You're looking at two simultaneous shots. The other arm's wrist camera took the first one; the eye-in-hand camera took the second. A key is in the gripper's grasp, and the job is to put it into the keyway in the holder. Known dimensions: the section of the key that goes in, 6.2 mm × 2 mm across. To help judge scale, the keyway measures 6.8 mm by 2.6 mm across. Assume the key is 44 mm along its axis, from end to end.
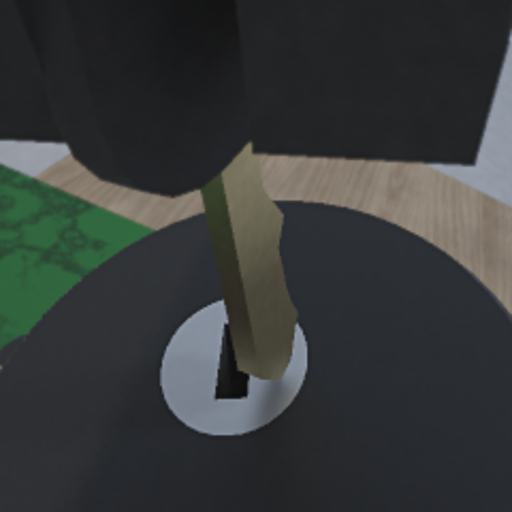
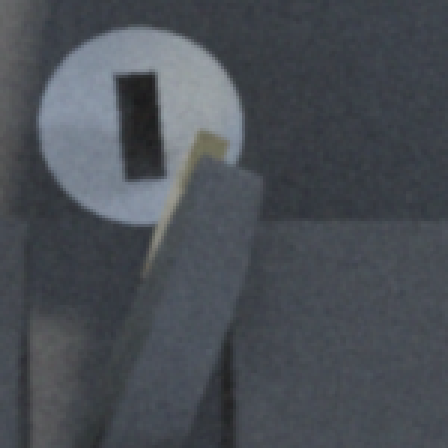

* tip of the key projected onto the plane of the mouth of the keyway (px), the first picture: (275, 377)
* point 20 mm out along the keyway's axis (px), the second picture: (125, 251)
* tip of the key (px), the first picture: (274, 365)
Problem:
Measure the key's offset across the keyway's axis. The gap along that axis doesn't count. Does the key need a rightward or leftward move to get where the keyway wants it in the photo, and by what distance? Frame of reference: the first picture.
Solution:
Leftward, 3.2 mm
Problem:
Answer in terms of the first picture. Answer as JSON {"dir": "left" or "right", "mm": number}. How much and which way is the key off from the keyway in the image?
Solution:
{"dir": "right", "mm": 3.2}
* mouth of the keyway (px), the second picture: (140, 126)
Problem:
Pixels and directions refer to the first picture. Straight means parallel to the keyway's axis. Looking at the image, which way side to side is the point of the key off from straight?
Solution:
Right
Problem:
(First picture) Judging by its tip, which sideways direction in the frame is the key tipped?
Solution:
Right
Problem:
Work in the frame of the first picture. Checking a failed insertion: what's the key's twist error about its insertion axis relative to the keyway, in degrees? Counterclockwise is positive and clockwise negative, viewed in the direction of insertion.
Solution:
-27.1°
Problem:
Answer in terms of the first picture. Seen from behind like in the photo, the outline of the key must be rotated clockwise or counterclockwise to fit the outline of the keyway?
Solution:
counterclockwise
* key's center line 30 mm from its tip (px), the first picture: (213, 23)
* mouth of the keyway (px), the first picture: (235, 358)
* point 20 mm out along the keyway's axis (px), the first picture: (214, 157)
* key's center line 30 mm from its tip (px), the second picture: (143, 381)
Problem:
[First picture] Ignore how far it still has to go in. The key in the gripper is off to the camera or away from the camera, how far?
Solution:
To the camera, 2.3 mm.
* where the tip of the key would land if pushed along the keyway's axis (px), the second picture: (201, 151)
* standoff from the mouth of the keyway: 0.0014 m
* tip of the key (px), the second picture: (200, 159)
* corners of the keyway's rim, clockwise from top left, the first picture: (224, 323), (253, 322), (247, 398), (214, 400)
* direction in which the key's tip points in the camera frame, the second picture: [0.13, -0.18, 0.97]
